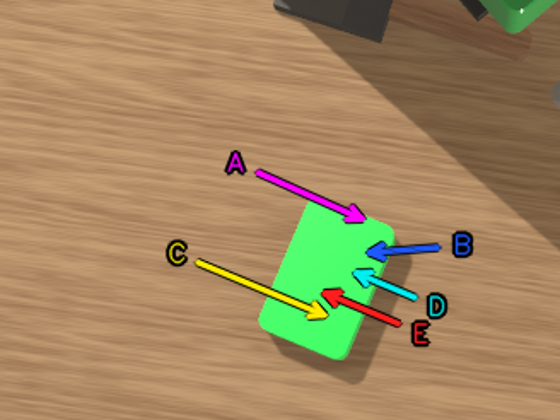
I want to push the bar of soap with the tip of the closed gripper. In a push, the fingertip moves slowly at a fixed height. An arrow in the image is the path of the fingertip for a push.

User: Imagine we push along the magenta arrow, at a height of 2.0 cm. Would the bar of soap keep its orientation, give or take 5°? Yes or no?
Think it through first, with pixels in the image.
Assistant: The push goes from (258, 172) to (361, 218).
In the image, it goes mostly right.
The center of mass is at (328, 279).
The push's line passes above the center of mass.
Pushing right, above the center of mass, turns it clockwise.
Answer: No
